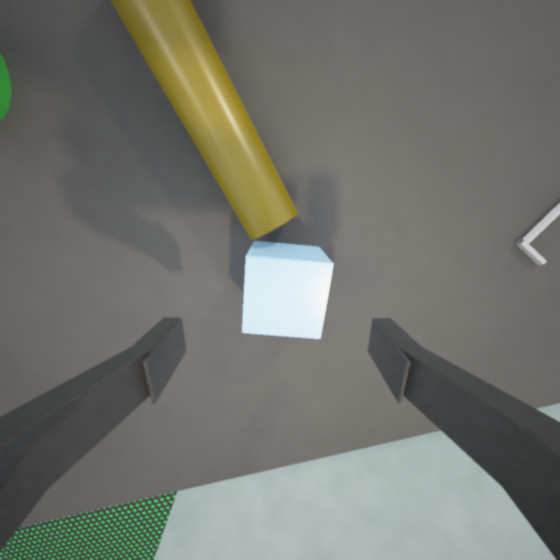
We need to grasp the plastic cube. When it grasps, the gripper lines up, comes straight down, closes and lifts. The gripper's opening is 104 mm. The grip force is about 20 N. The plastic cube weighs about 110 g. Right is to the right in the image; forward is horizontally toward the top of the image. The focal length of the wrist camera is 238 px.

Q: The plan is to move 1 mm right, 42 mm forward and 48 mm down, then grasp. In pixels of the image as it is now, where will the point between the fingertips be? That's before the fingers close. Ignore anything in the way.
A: [278, 245]

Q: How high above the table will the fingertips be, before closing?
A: 17 mm

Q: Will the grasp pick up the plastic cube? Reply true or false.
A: true
